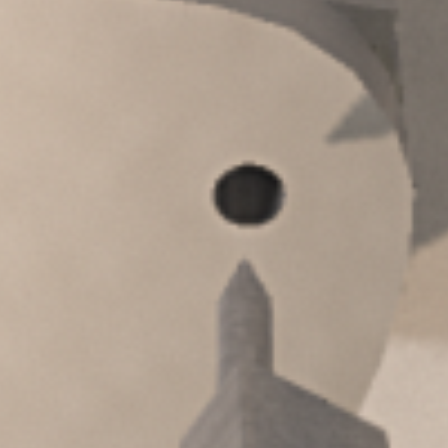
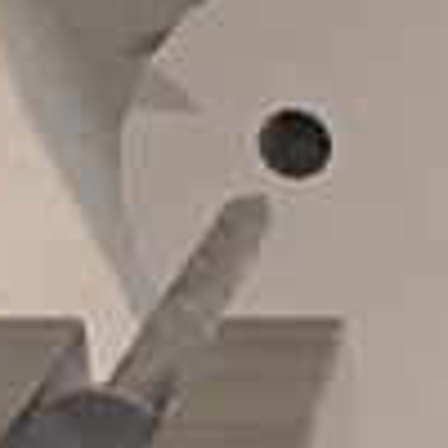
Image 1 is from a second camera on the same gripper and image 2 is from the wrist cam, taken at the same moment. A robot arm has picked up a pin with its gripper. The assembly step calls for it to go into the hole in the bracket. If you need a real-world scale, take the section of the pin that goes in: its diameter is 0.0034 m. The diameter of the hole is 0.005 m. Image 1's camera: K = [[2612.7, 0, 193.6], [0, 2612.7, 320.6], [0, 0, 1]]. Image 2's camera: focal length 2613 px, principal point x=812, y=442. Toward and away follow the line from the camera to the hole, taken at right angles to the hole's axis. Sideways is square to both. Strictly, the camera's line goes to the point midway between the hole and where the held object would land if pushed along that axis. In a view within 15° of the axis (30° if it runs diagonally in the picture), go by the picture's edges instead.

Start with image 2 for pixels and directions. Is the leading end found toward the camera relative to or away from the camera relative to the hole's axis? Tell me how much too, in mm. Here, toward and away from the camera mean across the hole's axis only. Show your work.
Image 2: leading end at x=261, y=196, hole at x=294, y=144
Image 1: leading end at x=244, y=261, hole at x=249, y=195
Let g be the gap along the axis, d the offset away from image 2's camera, and s the offset to the right in image 2
s ≈ 0.0 mm
In image 2 it looks 4.0 mm out along the axis: 0.35 g + 0.94 d = 4.0
In image 1 it looks 4.3 mm out along the axis: 0.51 g - 0.78 d + 0.36 s = 4.3
Solving: g = 9.5 mm, d = 0.7 mm
Answer: 0.7 mm away
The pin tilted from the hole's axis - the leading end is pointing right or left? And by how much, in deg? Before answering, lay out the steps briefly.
Leading end at x=261, y=196
30 mm back along its center line: x=153, y=369
If it were straight, that would be at x=153, y=369
The difference has a component of 0.2 px left
At about 19.04 px/mm, that's 0.2 / 19.04 = 0.0 mm
Its rear end leans asin(0.0 / 30) = 0° that way
Answer: 0°
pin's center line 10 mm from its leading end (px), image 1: x=244, y=347
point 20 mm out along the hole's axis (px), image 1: x=249, y=360
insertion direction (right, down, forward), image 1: [0.02, -0.55, 0.84]
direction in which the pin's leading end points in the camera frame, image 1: [0.02, -0.55, 0.84]
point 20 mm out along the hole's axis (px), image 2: x=234, y=240
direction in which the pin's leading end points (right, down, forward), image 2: [0.00, -0.40, 0.92]
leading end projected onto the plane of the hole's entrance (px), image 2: x=289, y=153
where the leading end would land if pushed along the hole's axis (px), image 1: x=244, y=187
